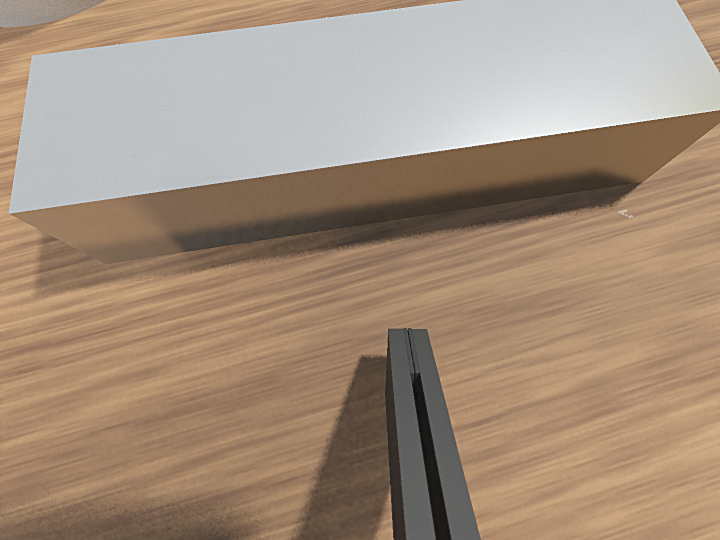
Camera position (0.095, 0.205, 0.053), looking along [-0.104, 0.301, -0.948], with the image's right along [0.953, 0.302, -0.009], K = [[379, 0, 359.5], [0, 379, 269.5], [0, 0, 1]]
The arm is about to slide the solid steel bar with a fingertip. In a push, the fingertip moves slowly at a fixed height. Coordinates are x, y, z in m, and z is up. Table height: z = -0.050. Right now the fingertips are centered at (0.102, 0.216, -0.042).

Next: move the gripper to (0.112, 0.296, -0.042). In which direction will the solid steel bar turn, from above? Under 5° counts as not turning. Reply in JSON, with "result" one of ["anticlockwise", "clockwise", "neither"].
{"result": "anticlockwise"}

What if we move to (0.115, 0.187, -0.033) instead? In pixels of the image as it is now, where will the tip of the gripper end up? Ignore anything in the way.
(432, 525)

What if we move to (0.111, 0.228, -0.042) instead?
(450, 327)

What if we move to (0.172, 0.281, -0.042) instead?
(711, 209)

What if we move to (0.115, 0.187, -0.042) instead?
(428, 511)
